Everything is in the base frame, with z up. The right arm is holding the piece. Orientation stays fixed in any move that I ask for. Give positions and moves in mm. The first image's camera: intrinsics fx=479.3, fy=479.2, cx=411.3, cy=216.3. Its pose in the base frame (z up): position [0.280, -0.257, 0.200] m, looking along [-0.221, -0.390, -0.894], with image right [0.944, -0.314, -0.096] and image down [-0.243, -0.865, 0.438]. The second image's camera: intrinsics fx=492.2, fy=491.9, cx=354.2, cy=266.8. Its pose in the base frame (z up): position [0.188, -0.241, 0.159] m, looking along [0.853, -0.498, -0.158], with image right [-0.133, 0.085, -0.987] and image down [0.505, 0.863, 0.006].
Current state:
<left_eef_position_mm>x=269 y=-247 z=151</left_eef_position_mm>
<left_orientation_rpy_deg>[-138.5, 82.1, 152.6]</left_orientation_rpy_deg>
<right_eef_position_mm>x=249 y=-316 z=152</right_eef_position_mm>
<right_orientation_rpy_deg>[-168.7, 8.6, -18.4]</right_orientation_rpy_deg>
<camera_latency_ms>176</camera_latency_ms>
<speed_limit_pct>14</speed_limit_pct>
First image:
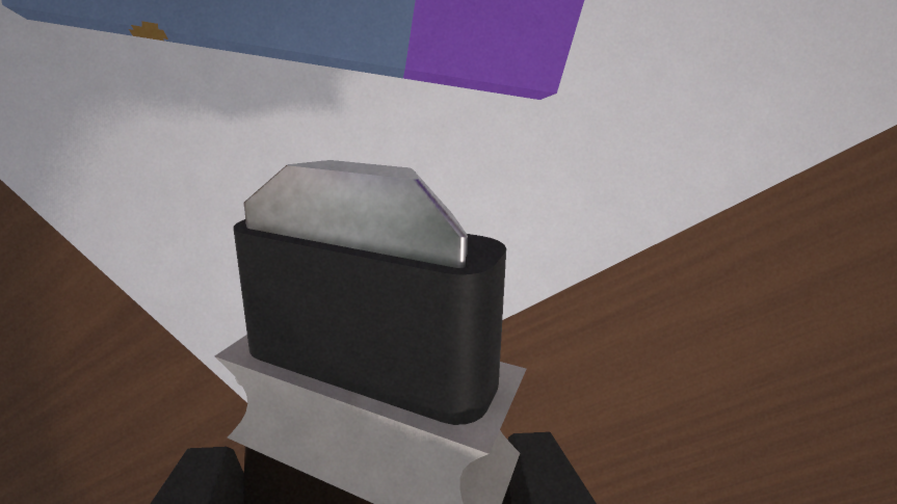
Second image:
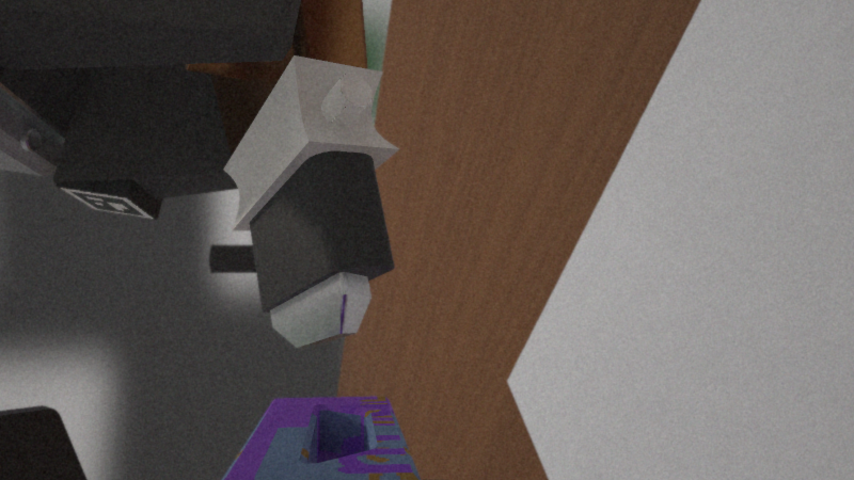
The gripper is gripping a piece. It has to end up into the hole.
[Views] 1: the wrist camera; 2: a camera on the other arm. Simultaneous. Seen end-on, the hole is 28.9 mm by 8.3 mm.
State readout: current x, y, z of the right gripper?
x=249 y=-316 z=152
